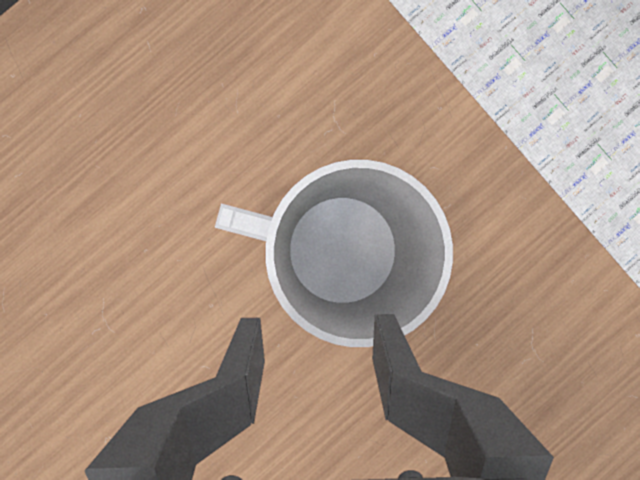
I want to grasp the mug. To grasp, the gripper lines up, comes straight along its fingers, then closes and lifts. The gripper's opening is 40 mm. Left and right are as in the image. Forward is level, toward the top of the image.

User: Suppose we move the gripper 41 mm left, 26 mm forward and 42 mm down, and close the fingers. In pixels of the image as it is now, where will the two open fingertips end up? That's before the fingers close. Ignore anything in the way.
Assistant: [190, 262] and [273, 260]

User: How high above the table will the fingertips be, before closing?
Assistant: 90 mm

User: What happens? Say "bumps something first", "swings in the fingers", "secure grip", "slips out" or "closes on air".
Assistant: bumps something first

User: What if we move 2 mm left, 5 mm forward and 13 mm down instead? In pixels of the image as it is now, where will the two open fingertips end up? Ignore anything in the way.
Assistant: [263, 318] and [363, 315]

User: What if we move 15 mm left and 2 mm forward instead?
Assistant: [222, 335] and [333, 332]

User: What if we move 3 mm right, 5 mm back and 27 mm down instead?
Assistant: [279, 333] and [369, 331]

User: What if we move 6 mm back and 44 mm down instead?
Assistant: [276, 327] and [358, 325]
